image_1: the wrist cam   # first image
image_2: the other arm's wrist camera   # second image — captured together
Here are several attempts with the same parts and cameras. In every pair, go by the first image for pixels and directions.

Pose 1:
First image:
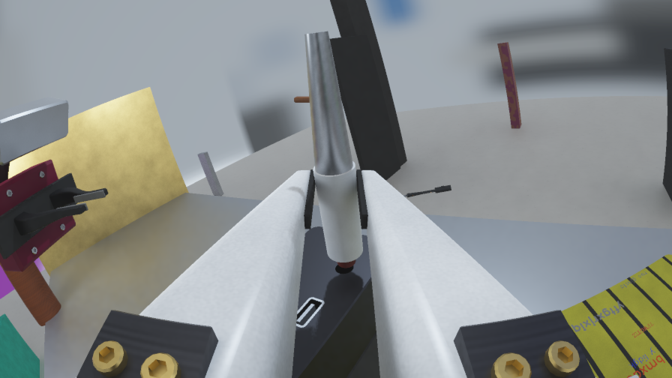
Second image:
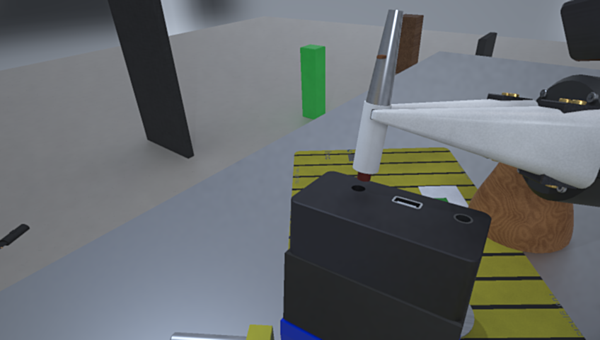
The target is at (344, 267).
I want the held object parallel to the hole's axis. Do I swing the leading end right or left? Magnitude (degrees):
2 degrees right
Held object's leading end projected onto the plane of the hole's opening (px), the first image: (348, 271)
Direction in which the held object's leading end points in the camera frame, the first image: [0.12, 0.87, 0.48]

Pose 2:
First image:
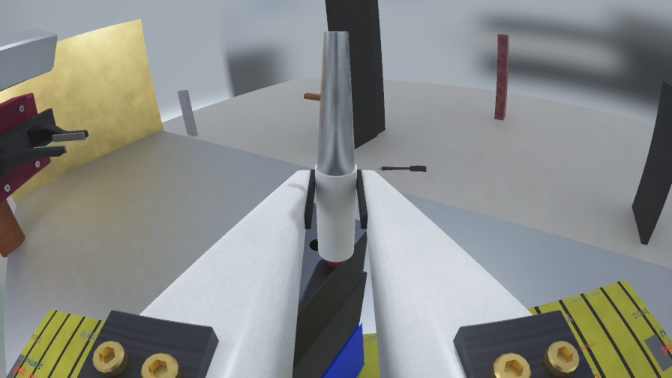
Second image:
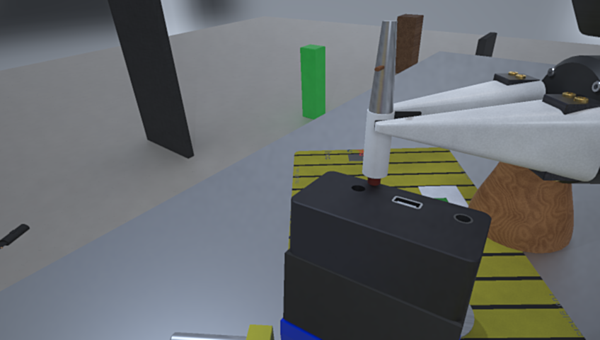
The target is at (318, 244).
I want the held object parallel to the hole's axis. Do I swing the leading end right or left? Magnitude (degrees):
2 degrees left
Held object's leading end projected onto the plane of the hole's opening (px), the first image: (335, 261)
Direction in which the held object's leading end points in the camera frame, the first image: [0.00, 0.86, 0.51]

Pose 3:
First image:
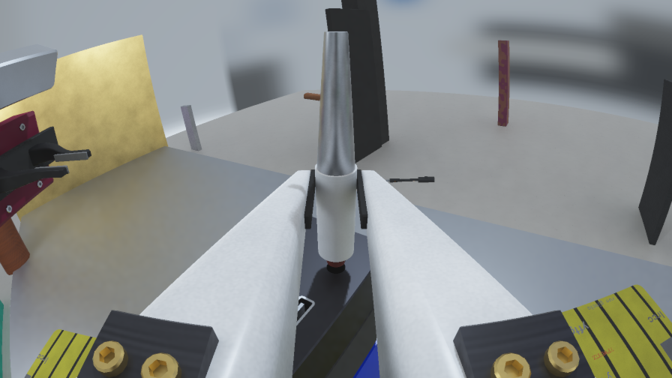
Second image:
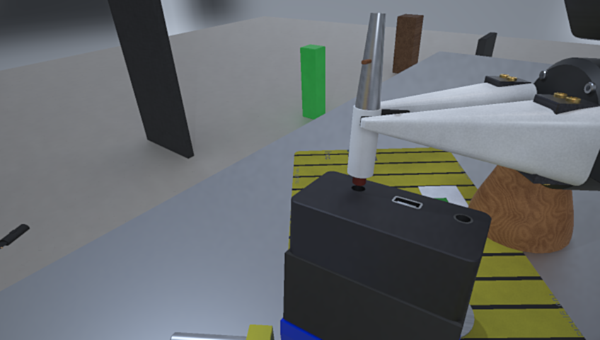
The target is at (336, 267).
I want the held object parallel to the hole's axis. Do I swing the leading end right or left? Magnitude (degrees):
0 degrees
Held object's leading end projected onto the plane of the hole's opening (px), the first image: (336, 267)
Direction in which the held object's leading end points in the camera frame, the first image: [0.00, 0.86, 0.51]

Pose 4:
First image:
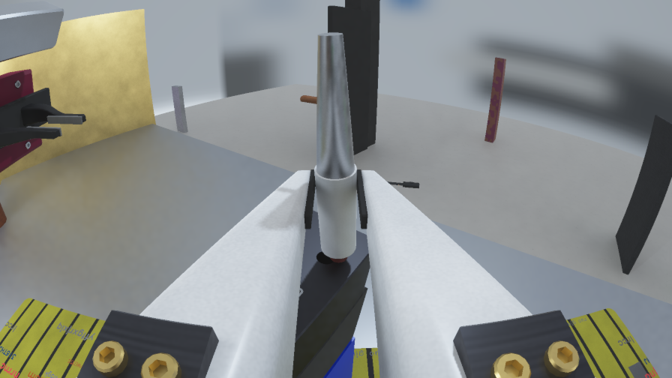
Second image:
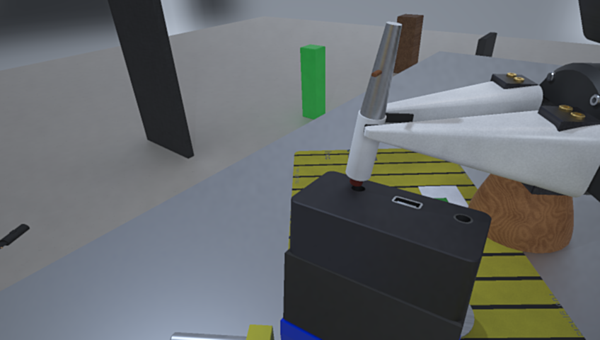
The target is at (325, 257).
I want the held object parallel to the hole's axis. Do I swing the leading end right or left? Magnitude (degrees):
8 degrees left
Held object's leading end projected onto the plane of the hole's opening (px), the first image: (338, 257)
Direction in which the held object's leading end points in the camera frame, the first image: [0.03, 0.82, 0.58]

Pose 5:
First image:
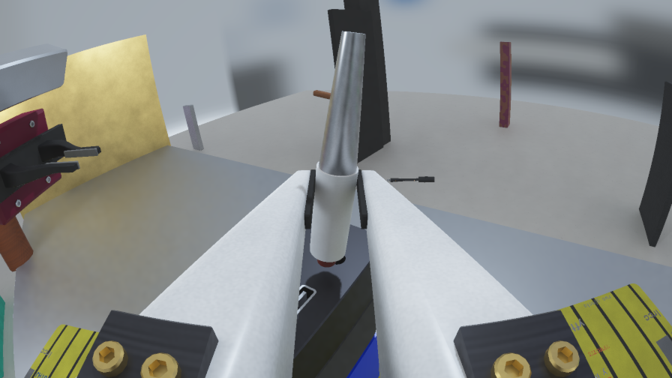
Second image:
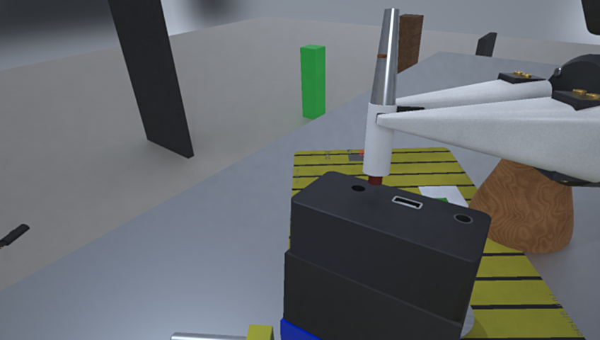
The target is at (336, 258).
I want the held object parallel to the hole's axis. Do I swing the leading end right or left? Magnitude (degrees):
6 degrees right
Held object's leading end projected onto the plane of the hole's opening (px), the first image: (326, 270)
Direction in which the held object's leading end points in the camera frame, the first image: [-0.10, 0.86, 0.50]

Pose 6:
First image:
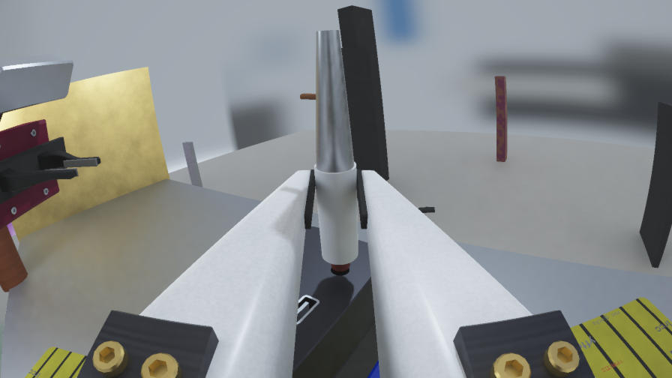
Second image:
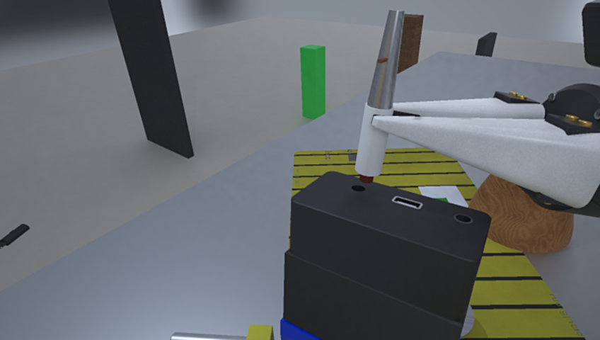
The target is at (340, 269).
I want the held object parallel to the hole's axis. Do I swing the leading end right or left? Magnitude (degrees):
3 degrees left
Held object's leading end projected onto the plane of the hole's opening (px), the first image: (340, 275)
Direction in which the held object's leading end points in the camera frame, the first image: [0.05, 0.90, 0.43]
